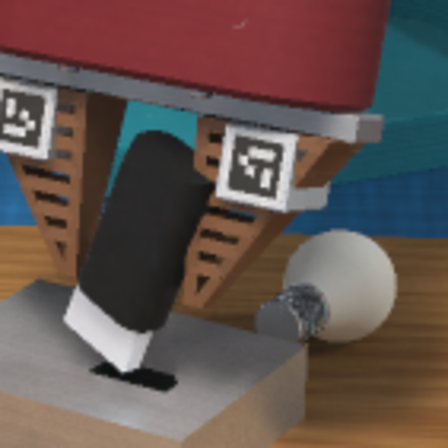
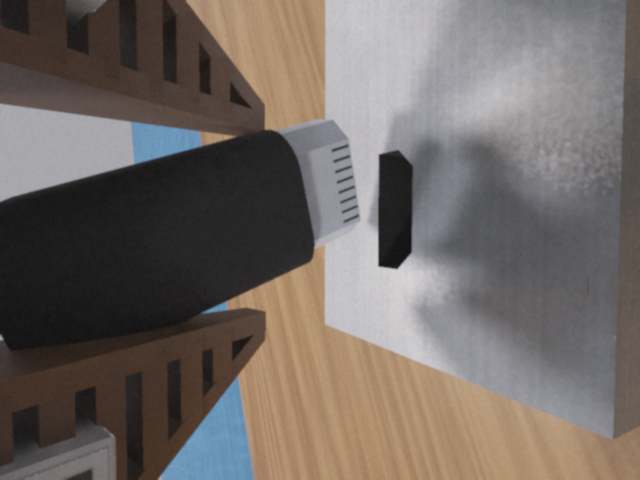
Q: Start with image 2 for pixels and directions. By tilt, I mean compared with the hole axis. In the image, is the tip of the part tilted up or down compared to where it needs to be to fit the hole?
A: up
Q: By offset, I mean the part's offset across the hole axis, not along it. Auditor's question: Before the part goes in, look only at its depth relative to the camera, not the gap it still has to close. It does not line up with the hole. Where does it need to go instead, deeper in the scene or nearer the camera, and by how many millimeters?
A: Nearer the camera, 5 mm
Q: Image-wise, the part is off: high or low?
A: High
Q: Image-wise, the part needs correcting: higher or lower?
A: Lower
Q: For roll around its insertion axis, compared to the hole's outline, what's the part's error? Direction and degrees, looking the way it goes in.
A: Clockwise 12°
